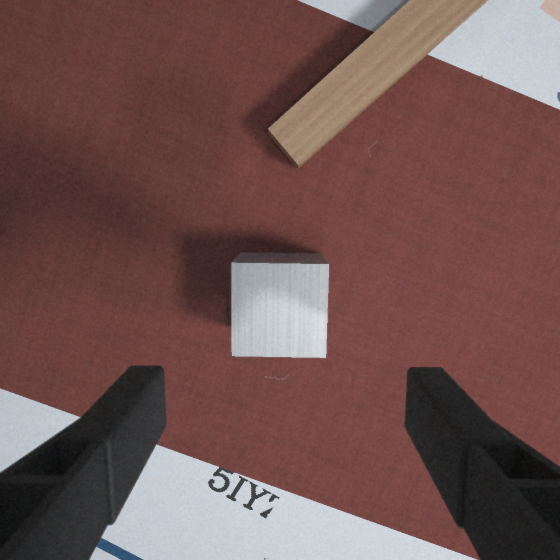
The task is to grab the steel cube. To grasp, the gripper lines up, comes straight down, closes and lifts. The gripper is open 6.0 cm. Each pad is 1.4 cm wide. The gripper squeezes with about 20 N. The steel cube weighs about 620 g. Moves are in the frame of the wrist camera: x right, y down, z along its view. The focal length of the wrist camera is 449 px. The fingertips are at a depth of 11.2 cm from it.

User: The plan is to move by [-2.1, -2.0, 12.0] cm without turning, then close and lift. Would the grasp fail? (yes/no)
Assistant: yes

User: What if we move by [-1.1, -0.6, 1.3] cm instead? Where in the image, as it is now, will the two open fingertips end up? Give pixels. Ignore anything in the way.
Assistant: [137, 362] and [352, 363]

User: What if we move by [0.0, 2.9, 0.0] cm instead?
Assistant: [165, 510] and [405, 512]
